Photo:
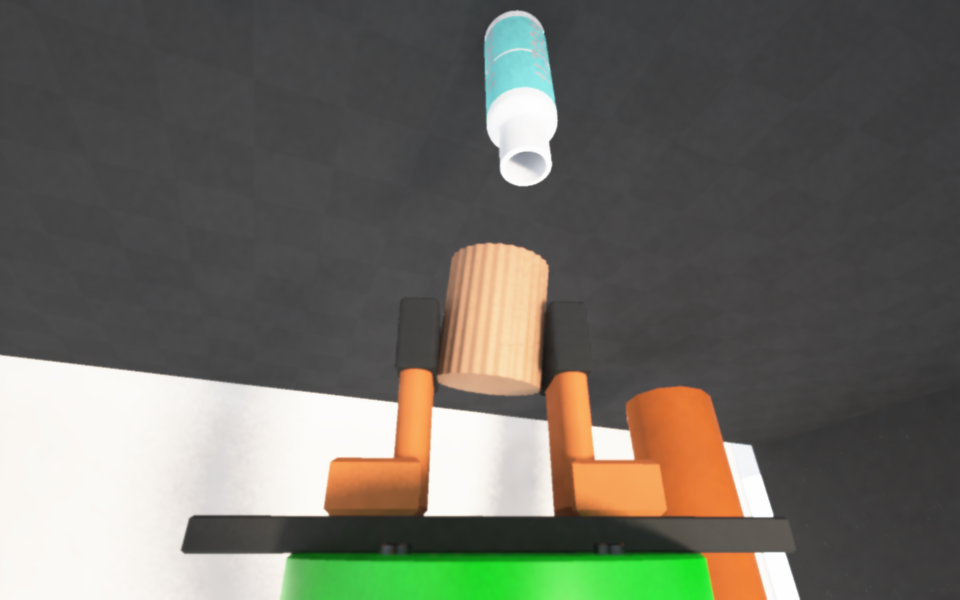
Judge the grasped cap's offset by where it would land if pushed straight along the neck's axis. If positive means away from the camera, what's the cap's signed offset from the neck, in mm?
-16 mm

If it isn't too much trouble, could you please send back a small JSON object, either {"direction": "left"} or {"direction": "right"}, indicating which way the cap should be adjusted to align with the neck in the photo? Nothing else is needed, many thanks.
{"direction": "right"}

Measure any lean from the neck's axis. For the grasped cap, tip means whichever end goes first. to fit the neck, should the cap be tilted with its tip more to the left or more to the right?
left

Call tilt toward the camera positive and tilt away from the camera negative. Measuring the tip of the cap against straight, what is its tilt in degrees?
+11°

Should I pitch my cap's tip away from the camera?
Yes.
